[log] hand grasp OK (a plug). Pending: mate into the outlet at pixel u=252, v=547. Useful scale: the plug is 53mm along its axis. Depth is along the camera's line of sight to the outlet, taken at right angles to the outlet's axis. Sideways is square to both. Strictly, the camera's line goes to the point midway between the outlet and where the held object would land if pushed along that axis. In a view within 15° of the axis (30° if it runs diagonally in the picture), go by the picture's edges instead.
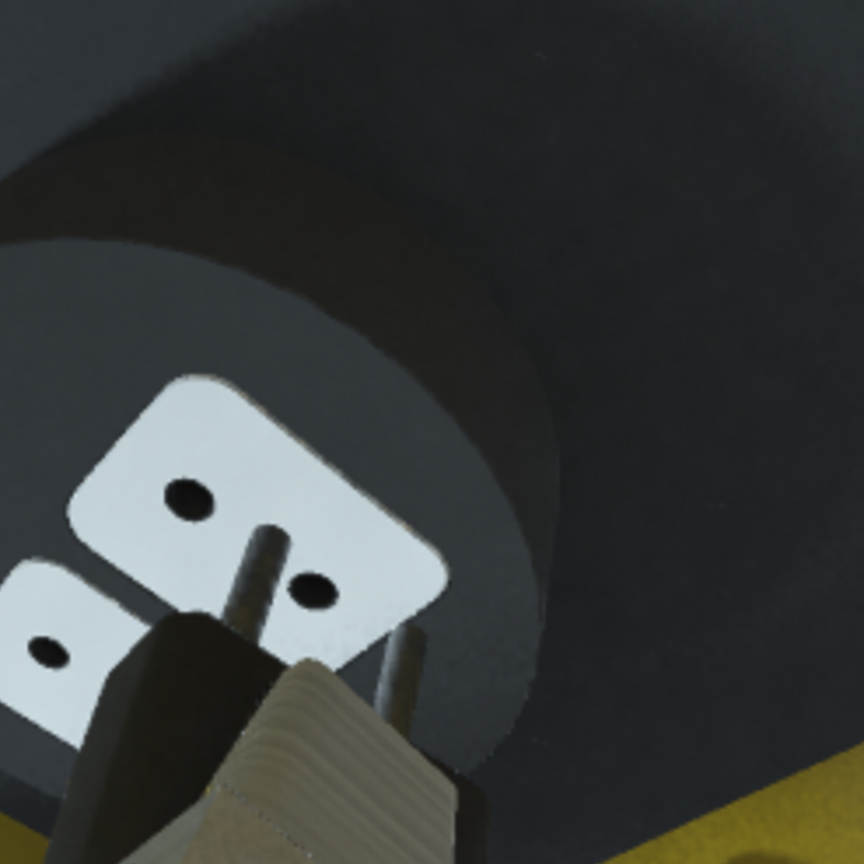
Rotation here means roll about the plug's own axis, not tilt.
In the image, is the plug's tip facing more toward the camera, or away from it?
away

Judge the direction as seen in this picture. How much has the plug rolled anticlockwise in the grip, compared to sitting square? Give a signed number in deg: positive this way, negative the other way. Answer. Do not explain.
1
